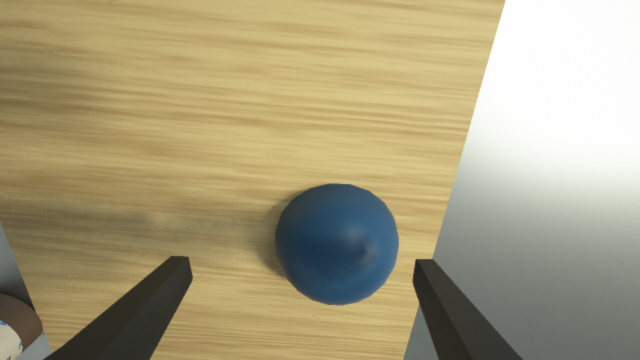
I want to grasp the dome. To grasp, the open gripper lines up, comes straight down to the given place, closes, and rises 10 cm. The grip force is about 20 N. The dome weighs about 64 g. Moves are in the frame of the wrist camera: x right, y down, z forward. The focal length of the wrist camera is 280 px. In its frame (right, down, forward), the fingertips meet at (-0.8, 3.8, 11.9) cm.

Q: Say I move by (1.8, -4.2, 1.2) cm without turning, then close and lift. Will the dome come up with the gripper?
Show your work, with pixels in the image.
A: Open fingertips: (240, 171) and (444, 172)
Their height above the table: 2.2 cm
Way in: clear.
Between the pads: nothing. They close 1.6 cm to the side of it.
Answer: No

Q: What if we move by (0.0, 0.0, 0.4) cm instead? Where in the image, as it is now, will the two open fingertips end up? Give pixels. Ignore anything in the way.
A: (194, 264) and (411, 267)

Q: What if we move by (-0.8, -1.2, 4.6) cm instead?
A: (212, 222) and (373, 223)

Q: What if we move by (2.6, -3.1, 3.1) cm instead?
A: (265, 192) and (443, 193)

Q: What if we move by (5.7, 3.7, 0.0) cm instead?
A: (323, 353) and (548, 357)

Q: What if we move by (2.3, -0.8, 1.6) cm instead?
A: (253, 240) and (450, 242)
